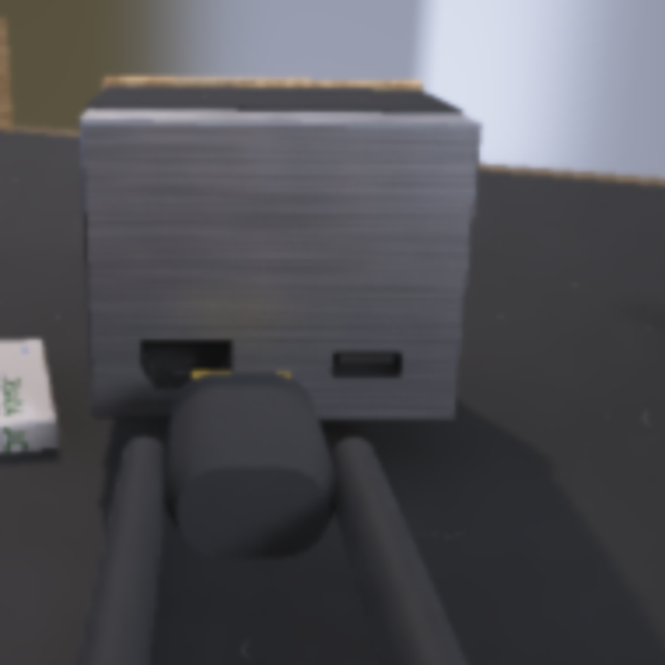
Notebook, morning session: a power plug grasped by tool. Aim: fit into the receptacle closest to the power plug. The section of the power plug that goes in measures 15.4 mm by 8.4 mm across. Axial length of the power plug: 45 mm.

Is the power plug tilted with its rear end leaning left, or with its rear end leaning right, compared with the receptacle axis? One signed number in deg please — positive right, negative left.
0
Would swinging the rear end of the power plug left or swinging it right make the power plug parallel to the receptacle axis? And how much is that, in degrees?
0°
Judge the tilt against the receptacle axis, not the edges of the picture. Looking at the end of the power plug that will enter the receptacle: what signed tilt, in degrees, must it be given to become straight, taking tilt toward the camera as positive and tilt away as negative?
4°
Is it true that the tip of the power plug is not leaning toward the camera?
Yes
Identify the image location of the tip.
(241,396)
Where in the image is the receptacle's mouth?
(186,364)
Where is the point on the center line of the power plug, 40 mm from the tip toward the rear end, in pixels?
(251,496)
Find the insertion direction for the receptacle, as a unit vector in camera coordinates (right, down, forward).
[-0.02, -0.36, 0.93]
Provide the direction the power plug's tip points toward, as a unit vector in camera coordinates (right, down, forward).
[-0.02, -0.30, 0.95]
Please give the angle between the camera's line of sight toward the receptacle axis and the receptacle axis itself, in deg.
20°
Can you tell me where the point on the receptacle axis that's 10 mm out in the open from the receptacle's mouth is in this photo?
(185,385)
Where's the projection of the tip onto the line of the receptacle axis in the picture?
(185,392)
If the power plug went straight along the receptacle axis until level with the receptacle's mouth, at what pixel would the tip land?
(238,367)
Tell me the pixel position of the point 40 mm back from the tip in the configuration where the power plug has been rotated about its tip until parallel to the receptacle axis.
(250,515)
